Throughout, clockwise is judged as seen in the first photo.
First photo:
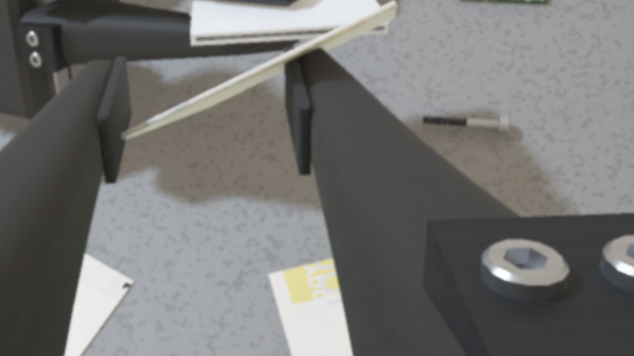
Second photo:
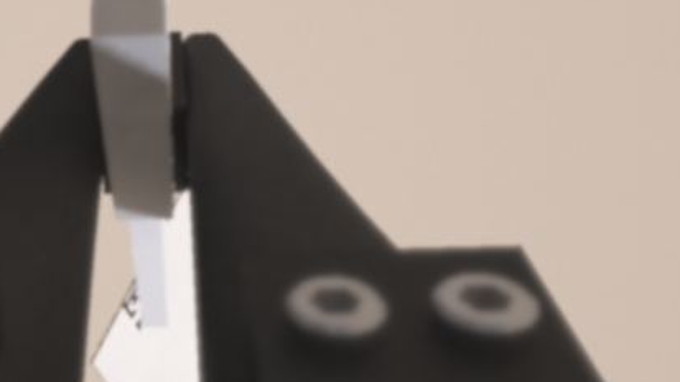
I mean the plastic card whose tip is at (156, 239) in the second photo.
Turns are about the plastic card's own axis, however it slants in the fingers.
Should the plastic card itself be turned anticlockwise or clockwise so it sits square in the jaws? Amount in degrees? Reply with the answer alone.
Clockwise, 23.0°
